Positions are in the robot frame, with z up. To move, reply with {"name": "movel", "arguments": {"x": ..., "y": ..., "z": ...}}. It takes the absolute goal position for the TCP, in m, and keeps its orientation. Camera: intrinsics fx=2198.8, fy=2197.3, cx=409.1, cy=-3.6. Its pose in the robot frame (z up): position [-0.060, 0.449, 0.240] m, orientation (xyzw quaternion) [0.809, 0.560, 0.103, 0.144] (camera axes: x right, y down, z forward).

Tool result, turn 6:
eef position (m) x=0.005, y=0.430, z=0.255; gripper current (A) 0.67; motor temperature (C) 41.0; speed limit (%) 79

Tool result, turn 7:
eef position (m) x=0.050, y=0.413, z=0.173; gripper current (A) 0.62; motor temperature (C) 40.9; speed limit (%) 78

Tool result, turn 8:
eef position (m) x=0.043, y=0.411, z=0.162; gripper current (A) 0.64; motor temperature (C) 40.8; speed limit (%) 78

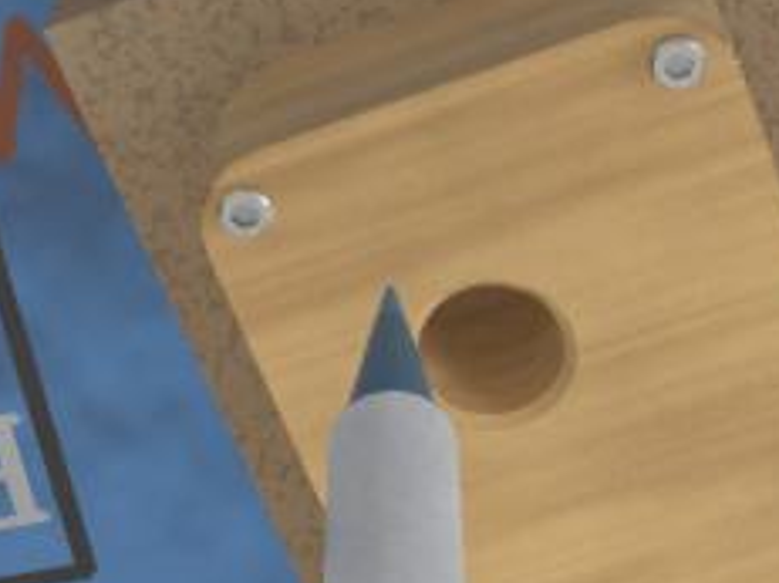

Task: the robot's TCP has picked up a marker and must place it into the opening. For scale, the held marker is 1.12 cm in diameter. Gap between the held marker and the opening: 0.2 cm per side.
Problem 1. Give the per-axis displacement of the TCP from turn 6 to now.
x=0.038, y=-0.019, z=-0.093
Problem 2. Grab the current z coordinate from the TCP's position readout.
0.162
